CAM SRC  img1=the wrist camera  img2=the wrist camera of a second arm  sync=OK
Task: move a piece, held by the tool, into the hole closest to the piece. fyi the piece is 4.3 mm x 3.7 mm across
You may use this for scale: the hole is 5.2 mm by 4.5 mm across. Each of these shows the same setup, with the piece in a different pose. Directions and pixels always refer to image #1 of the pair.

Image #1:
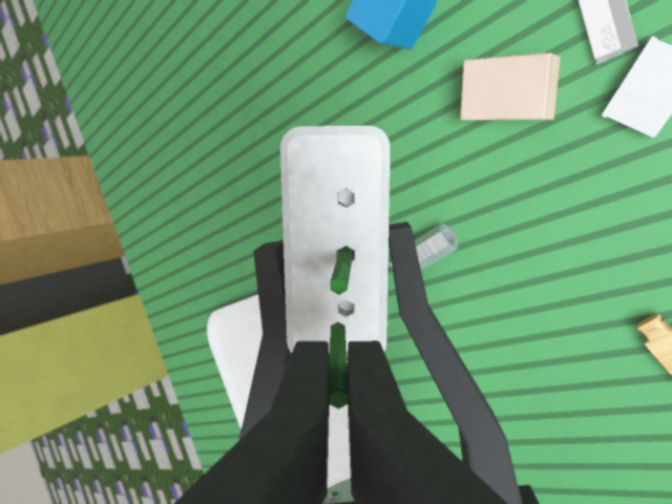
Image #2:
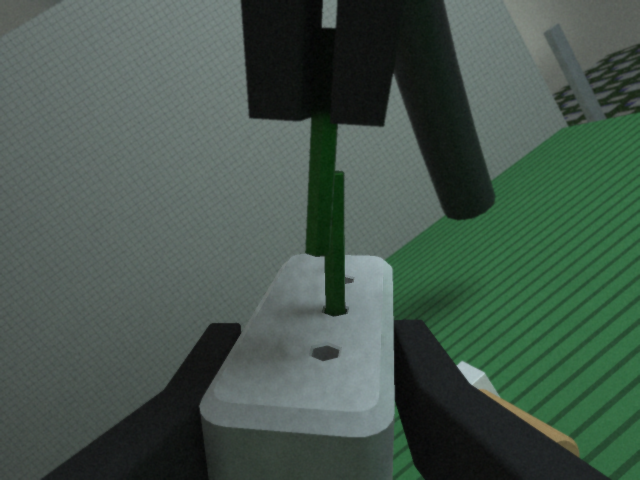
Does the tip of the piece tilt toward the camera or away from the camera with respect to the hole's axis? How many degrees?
away, 1°
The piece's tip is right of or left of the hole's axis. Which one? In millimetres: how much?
left, 1 mm
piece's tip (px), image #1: (337, 329)
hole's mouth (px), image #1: (346, 308)
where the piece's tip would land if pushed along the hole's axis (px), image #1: (342, 305)

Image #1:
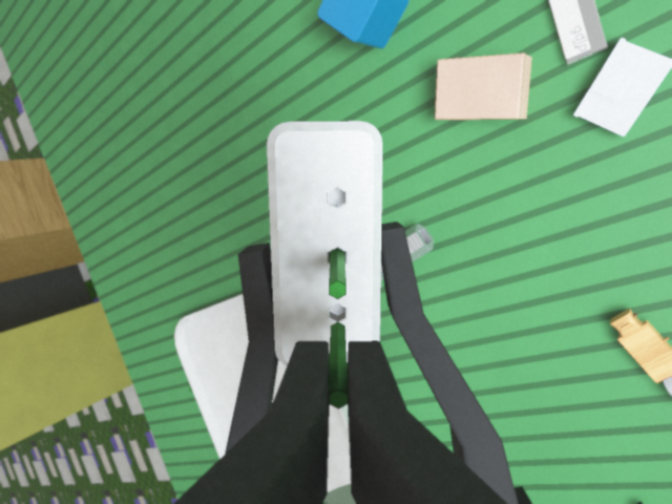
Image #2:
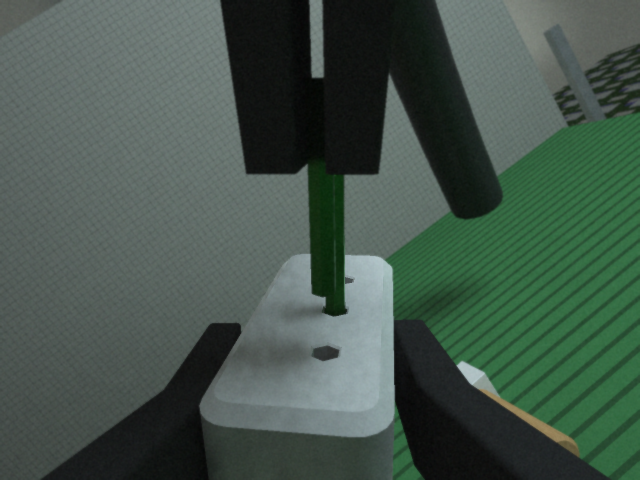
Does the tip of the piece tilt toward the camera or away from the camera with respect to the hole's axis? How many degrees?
0°
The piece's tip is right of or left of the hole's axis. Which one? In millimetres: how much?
0 mm
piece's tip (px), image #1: (337, 329)
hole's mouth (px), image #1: (337, 313)
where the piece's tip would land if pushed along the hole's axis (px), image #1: (337, 313)
